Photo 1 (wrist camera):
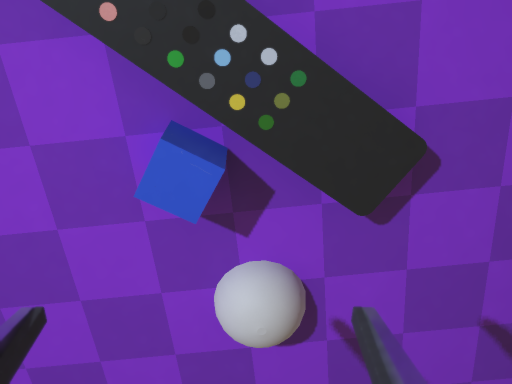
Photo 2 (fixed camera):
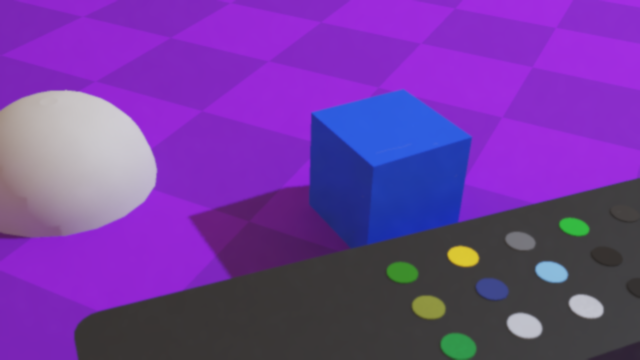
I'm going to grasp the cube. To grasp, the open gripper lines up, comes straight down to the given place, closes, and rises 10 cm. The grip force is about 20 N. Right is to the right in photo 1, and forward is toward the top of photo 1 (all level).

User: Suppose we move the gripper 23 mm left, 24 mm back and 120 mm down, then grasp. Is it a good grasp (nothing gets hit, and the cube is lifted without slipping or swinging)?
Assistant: No

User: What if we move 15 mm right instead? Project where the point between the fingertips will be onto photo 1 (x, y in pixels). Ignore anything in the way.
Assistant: (259, 312)

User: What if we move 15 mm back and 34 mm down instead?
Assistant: (212, 282)
